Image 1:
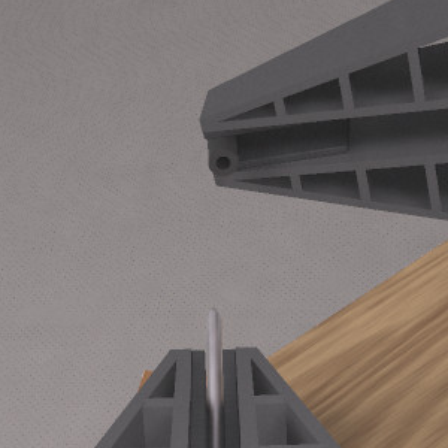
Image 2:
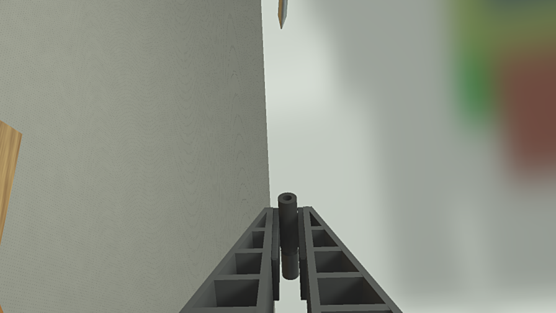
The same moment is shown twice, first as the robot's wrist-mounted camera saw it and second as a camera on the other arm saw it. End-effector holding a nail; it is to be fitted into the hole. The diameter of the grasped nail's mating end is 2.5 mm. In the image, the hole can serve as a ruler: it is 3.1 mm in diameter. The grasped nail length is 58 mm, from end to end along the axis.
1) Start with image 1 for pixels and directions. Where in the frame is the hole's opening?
(223, 163)
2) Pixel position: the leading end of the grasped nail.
(213, 308)
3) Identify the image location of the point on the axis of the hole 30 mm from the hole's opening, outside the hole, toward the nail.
(225, 233)
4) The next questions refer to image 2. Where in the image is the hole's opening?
(287, 197)
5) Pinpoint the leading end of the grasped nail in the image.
(281, 28)
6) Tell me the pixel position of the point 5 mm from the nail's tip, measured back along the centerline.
(282, 10)
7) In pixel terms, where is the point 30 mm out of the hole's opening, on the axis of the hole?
(283, 115)
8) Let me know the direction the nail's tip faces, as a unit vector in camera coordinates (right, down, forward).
[-0.06, 0.85, 0.53]
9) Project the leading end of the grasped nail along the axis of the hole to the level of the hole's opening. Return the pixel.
(288, 193)
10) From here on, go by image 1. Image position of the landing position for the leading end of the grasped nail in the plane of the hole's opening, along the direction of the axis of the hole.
(211, 163)
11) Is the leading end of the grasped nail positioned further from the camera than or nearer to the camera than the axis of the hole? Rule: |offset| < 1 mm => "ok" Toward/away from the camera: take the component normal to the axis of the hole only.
ok
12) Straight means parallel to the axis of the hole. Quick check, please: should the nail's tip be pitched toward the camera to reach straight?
Yes
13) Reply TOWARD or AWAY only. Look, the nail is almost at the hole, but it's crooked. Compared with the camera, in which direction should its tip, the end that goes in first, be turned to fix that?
TOWARD
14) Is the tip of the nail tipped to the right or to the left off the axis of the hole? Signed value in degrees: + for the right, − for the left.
0
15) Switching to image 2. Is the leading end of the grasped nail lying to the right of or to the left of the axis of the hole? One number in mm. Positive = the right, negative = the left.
0.4
